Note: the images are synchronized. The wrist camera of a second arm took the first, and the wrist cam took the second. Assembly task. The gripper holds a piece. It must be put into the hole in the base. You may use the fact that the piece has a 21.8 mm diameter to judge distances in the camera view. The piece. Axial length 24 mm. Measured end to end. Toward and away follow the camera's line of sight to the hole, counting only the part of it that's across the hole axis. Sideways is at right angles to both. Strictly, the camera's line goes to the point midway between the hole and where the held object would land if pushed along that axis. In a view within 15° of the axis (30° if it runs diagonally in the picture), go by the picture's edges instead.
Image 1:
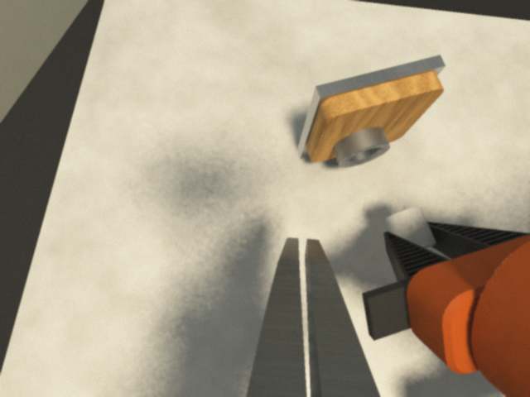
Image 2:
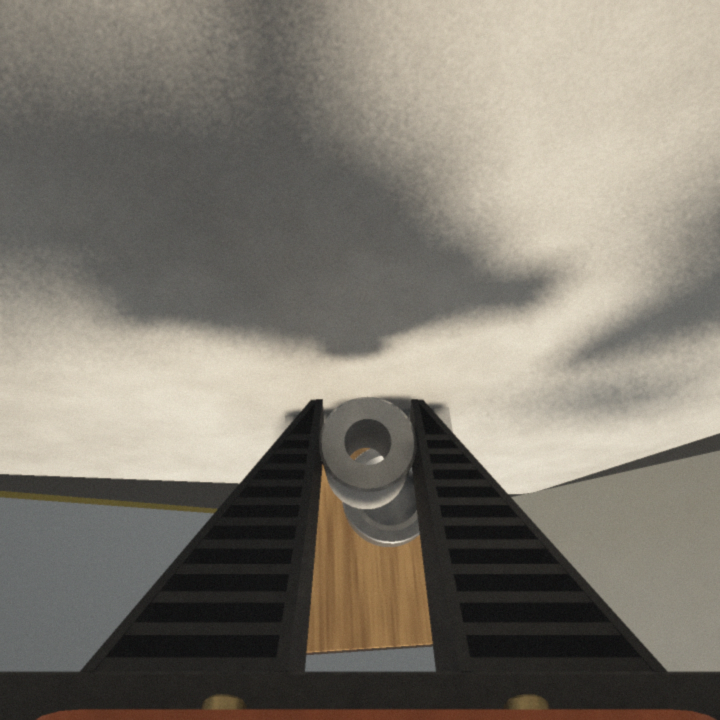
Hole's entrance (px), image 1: [364, 156]
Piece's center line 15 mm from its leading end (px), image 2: [367, 452]
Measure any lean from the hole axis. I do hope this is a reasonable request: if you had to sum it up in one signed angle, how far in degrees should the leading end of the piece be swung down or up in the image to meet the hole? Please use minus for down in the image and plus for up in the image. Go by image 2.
-2°
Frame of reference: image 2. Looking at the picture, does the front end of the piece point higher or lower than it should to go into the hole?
higher
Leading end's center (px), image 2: [366, 466]
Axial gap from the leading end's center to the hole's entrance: 42.0 mm
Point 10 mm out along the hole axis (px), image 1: [369, 170]
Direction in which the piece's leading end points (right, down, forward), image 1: [-0.28, -0.92, 0.27]
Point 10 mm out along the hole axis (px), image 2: [391, 484]
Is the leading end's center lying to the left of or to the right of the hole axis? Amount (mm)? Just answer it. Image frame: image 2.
8.9 mm left
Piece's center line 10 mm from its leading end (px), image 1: [409, 228]
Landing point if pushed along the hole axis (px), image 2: [364, 499]
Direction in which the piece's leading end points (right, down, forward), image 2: [0.00, 0.45, 0.89]
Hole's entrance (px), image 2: [389, 491]
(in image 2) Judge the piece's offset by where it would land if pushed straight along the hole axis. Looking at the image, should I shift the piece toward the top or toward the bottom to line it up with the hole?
Shift it toward the top of the image.
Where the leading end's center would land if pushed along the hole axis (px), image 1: [378, 152]
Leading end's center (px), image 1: [402, 213]
